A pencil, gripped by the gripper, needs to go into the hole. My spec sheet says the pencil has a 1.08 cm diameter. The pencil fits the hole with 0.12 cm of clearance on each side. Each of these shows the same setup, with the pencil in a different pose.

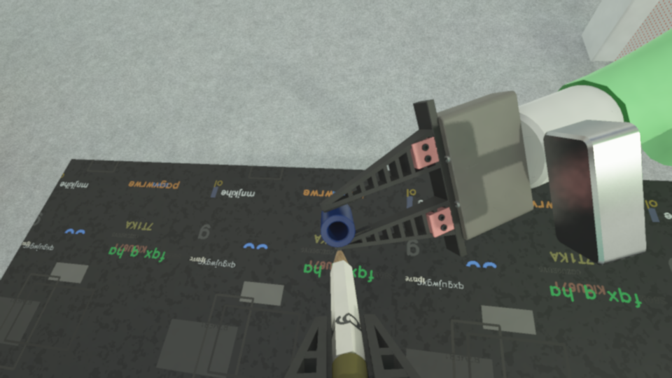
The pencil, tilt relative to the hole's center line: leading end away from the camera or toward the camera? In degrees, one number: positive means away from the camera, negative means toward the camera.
0
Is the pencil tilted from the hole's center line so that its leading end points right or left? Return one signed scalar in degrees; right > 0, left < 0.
0
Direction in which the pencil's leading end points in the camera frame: [-0.01, -0.26, 0.96]

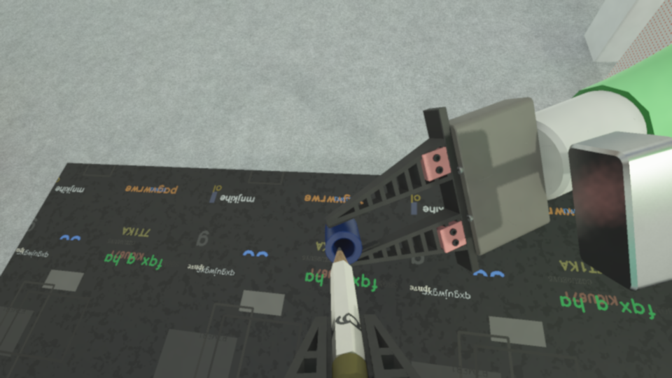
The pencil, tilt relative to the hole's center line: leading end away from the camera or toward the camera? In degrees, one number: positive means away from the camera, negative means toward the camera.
0
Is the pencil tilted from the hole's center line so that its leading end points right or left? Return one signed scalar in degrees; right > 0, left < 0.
0
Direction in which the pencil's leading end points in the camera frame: [-0.01, -0.26, 0.96]
